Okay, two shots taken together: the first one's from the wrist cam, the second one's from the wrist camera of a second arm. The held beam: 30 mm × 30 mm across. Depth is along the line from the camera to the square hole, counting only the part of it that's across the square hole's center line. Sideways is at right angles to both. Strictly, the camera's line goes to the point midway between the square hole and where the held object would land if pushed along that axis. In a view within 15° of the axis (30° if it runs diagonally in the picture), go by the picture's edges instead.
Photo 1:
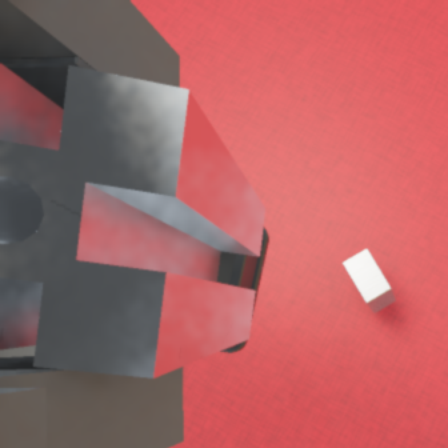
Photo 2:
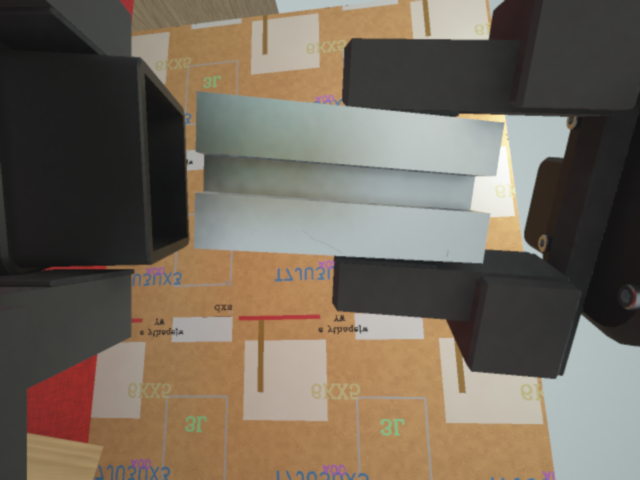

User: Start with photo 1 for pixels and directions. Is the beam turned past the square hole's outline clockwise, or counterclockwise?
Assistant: counterclockwise
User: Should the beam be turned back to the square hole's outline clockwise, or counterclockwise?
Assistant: clockwise
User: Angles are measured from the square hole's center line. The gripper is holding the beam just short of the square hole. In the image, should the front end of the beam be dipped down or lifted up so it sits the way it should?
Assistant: down
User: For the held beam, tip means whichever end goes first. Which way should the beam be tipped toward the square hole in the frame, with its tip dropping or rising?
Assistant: dropping
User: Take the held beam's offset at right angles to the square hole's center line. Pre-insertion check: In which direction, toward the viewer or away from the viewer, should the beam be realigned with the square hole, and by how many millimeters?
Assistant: Away from the viewer, 6.3 mm
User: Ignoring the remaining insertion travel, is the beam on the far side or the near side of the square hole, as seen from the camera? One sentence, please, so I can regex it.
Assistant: It is on the near side.
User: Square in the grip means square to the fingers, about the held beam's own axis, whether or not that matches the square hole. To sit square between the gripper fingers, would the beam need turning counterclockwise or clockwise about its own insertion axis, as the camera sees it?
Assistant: Counterclockwise
